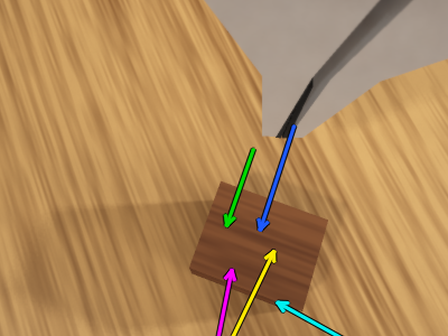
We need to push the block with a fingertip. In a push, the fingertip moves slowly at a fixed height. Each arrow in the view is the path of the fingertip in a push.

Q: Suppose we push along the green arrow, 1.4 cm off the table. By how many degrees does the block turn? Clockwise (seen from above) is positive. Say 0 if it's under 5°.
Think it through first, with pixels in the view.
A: The push goes from [253, 149] to [226, 225].
In the view, it goes mostly down.
The center of mass is at [255, 248].
The push's line passes left of the center of mass.
Pushing down, left of the center of mass, turns it counterclockwise.
Answer: -27
